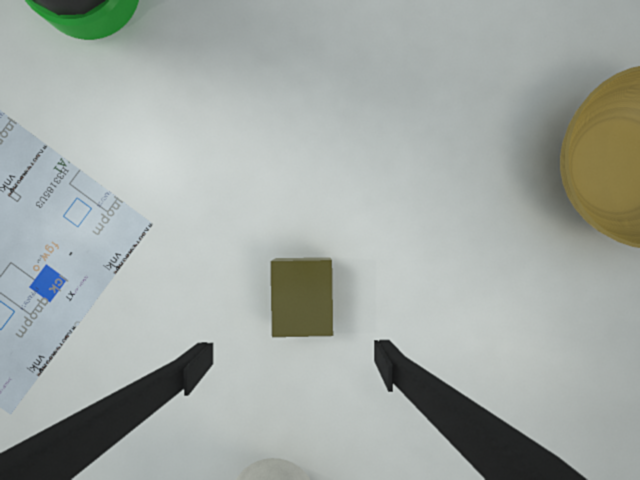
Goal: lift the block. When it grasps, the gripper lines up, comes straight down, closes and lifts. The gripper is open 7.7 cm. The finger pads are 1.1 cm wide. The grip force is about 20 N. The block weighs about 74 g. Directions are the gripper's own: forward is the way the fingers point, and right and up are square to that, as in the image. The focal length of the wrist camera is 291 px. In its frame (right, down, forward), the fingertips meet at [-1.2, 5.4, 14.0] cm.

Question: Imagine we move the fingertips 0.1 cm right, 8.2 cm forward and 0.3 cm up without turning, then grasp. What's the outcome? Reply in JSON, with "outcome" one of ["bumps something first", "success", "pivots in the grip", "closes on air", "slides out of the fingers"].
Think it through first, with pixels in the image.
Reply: Open fingertips: [252, 305] and [353, 304]
Their height above the table: 3.6 cm
Way in: clear.
Between the pads: nothing. They close 0.8 cm short of it.
Answer: {"outcome": "closes on air"}
